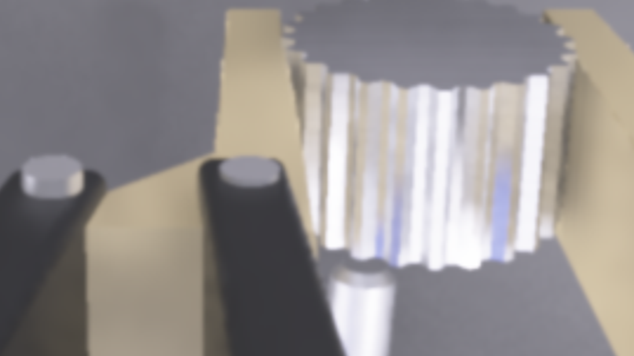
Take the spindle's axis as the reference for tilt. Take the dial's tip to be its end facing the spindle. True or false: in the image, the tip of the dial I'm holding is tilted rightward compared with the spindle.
True
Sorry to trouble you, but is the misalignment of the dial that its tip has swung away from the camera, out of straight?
Yes
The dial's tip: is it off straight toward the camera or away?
Away, by 5°.
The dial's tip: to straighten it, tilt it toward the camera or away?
Toward, by 5°.
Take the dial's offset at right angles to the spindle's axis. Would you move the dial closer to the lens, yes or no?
No
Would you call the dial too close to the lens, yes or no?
Yes
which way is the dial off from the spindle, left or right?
right
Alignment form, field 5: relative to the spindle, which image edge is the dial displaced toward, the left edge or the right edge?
Right edge
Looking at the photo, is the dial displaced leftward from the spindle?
No
